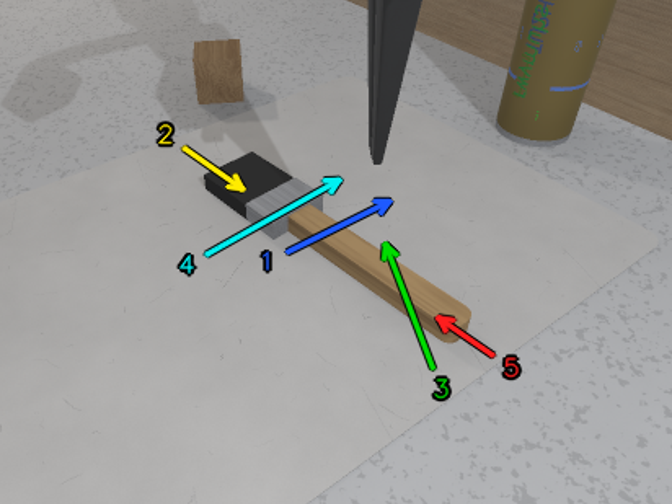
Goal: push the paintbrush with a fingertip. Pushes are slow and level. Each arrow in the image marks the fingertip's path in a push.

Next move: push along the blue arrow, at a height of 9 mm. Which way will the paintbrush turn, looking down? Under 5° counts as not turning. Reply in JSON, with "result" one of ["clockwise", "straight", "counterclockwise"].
{"result": "counterclockwise"}
